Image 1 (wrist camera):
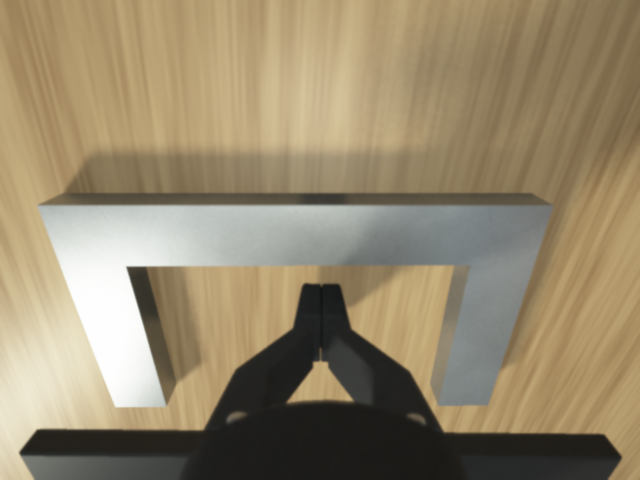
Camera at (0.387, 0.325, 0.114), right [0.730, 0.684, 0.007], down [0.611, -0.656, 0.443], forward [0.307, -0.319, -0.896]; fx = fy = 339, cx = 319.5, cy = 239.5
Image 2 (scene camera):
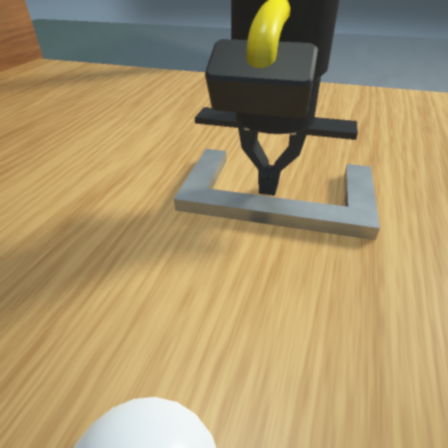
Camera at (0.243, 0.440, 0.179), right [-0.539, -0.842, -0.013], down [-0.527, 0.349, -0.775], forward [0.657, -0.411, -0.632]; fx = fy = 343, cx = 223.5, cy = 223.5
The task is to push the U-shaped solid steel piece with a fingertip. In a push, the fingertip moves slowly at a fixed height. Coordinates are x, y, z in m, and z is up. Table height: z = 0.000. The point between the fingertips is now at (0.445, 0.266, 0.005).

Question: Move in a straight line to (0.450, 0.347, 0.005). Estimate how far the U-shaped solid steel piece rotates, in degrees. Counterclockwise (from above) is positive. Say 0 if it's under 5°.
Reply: 16
